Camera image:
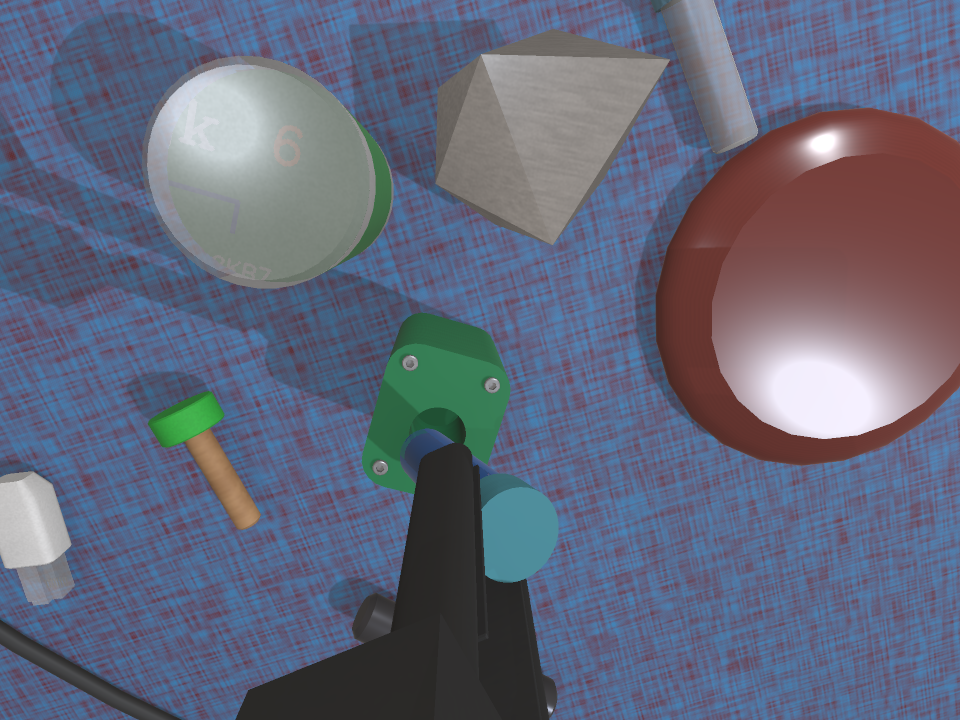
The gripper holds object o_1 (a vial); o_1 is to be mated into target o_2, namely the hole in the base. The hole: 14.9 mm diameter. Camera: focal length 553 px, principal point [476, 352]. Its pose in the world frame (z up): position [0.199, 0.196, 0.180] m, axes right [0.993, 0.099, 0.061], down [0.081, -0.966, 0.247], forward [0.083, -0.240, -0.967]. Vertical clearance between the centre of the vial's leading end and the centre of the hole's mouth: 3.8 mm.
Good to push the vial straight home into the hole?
Not yet. Tilt the vial's tail end 17° to the left and 10° away from the viewer, pivoting on its tip. Move the vial 3.2 mm to the right and 3.9 mm toward the viewer. Then slide it straight in.

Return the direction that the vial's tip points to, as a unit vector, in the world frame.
[-0.29, -0.18, -0.94]

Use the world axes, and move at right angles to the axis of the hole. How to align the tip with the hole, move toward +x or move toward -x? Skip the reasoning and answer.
+x

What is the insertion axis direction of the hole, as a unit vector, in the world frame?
[0.00, 0.00, -1.00]

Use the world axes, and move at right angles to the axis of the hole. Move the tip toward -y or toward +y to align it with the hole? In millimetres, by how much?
+y, 4.0 mm

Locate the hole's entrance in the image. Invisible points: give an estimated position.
[437, 434]

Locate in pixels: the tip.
[424, 453]

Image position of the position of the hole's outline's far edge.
[436, 460]

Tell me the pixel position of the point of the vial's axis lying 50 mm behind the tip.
[504, 524]

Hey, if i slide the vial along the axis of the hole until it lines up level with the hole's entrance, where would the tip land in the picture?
[424, 447]
